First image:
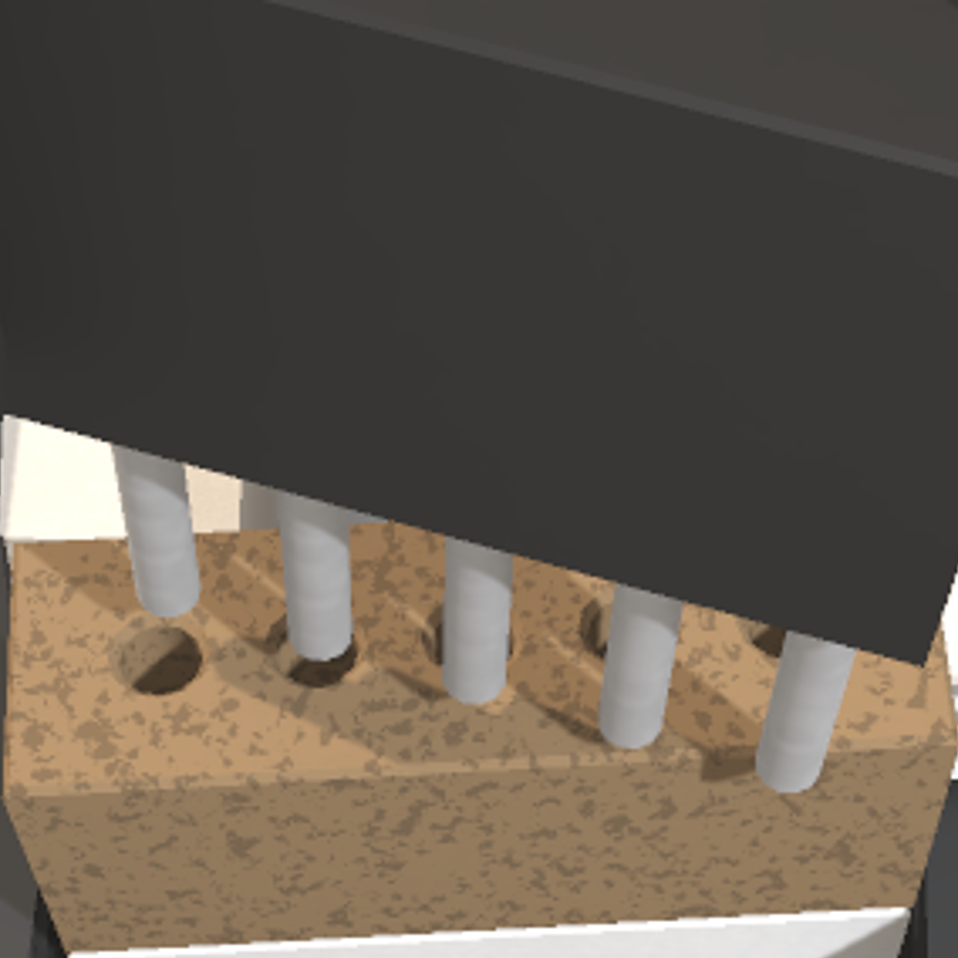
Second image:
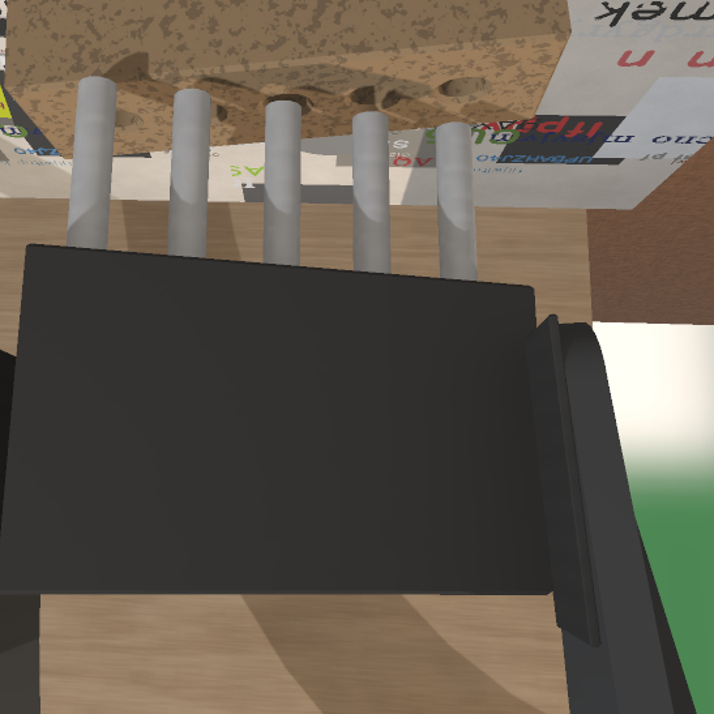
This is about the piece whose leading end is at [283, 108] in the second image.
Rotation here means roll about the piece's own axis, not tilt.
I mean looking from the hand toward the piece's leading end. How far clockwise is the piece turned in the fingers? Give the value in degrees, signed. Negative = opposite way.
20.2
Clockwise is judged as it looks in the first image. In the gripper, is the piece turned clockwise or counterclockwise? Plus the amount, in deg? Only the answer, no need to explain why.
clockwise, 20.2°
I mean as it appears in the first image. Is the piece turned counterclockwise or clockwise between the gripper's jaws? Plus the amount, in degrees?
clockwise, 20.2°
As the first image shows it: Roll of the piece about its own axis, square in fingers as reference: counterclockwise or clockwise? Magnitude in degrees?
clockwise, 20.2°
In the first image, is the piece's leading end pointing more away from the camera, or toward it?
away
